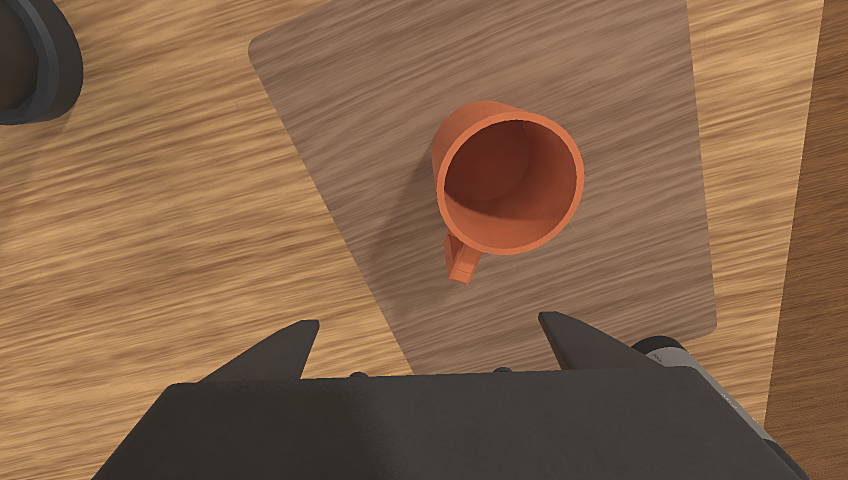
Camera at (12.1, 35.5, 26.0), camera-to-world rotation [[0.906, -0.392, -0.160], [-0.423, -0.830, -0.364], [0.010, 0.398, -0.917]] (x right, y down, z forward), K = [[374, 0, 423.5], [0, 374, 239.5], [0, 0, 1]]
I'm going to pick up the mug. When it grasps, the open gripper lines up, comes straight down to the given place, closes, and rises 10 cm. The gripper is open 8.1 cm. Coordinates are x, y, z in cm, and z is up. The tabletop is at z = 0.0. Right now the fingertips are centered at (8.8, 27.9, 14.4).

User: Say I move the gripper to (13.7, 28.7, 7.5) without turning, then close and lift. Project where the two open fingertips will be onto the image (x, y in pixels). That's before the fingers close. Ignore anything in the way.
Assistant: (425, 196) and (584, 190)

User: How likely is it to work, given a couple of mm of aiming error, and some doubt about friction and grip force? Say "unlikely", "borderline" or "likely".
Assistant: likely

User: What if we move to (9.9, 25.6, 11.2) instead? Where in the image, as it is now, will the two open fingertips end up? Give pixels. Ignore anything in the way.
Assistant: (382, 312) and (556, 306)

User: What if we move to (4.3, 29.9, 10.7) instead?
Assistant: (231, 278) and (406, 272)

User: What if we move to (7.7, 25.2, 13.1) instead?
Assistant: (335, 361) and (522, 355)

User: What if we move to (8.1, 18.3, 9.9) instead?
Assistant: (414, 405) and (554, 401)
